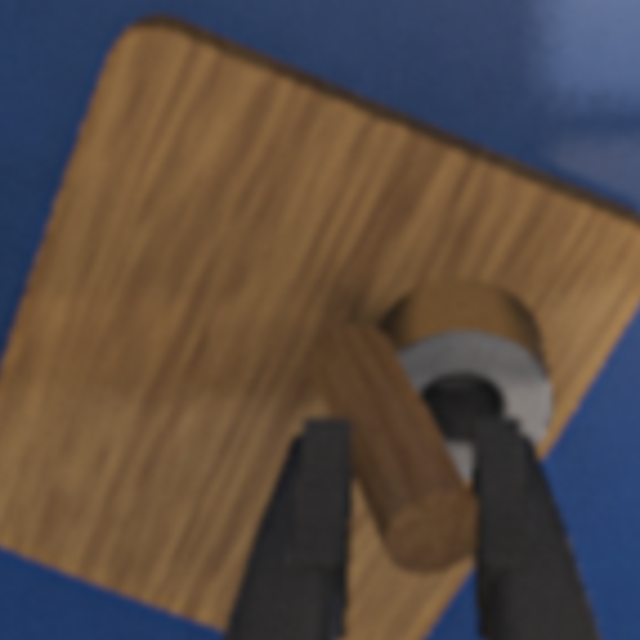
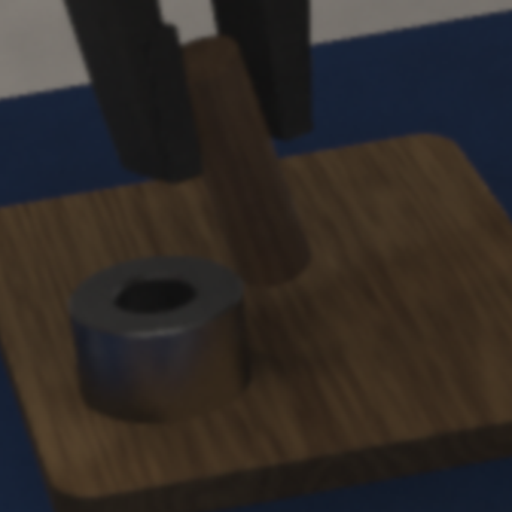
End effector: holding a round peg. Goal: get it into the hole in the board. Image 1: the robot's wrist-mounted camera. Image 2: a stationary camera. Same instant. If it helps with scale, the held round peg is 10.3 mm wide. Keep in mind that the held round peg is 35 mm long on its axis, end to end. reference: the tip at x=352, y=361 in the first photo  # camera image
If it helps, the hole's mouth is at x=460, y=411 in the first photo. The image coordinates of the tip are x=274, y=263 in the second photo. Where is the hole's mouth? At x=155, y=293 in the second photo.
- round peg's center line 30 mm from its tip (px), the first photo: x=422, y=507
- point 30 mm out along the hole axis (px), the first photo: x=470, y=572
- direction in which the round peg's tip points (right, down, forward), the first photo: [-0.27, -0.27, 0.92]
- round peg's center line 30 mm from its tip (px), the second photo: x=210, y=88
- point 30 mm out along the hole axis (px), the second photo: x=131, y=90
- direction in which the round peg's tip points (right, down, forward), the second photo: [0.33, 0.76, 0.56]
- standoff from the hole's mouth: 2.9 mm
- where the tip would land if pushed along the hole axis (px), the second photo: x=276, y=282
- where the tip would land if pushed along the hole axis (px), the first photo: x=353, y=348
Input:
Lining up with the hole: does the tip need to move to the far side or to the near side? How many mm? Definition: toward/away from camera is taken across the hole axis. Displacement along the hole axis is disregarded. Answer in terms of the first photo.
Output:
far side, 9.6 mm
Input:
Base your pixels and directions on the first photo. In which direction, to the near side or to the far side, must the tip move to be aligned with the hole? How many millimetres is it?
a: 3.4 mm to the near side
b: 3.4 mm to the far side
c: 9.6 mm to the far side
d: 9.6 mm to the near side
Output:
c
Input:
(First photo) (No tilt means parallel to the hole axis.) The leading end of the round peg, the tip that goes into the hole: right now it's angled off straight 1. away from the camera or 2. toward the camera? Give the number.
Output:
1
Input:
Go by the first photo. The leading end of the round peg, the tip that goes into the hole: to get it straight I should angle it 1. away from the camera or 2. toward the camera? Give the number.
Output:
2
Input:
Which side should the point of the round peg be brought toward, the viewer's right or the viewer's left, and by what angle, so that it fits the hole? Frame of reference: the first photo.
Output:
The viewer's right, 15.9°
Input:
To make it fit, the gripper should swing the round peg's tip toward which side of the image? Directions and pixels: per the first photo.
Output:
Right
